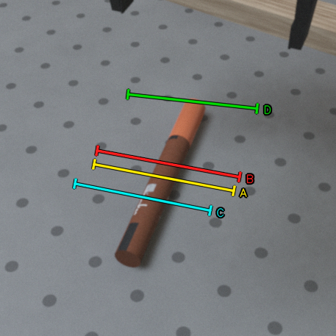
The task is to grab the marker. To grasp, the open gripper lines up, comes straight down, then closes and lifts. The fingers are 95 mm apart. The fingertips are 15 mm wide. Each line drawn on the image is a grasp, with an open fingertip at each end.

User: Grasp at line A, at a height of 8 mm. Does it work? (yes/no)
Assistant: yes
